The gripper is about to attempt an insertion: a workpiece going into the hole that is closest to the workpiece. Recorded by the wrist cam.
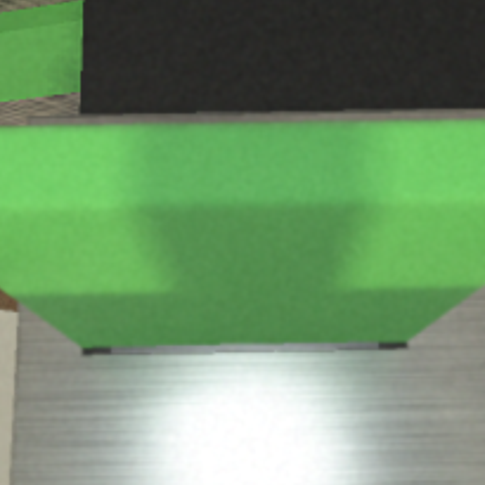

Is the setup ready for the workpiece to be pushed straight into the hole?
Yes. It's lined up and straight, so guide it straight in.

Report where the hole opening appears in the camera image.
[244, 328]

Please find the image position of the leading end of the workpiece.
[244, 324]

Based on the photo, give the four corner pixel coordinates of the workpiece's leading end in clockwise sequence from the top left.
[82, 307], [405, 302], [407, 341], [81, 347]

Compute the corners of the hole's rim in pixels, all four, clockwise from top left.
[83, 308], [404, 302], [407, 348], [82, 354]

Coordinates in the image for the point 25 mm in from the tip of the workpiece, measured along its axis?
[245, 296]

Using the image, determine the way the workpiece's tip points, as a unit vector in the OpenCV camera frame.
[-0.02, 0.30, 0.95]

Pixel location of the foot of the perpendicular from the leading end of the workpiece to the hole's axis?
[244, 325]

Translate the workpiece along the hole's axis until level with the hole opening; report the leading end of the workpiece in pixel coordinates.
[244, 328]
